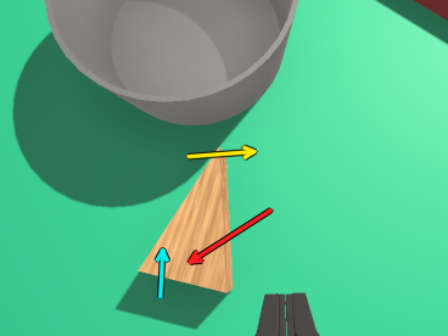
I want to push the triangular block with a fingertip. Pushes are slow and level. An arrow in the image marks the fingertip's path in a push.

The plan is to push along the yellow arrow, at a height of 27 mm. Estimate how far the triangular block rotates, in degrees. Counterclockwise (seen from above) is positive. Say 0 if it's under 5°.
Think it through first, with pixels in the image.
The push goes from (188, 156) to (254, 151).
In the image, it goes mostly right.
The center of mass is at (200, 236).
The push's line passes above the center of mass.
Pushing right, above the center of mass, turns it clockwise.
Answer: -24
